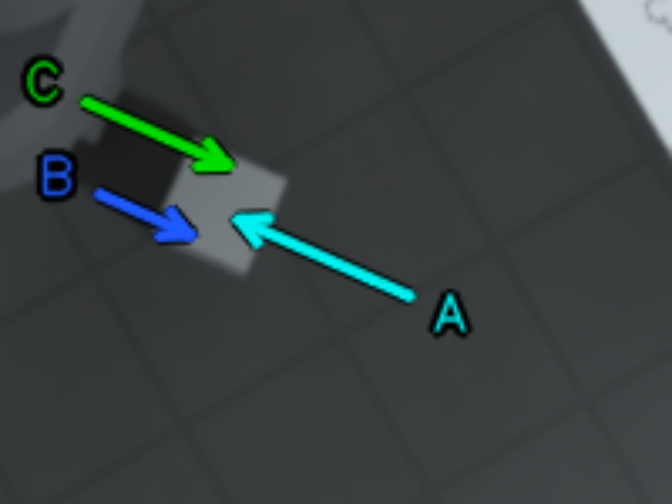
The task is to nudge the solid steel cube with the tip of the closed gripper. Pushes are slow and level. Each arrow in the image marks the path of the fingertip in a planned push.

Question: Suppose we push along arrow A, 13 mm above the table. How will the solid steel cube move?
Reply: It slides along with almost no turn.
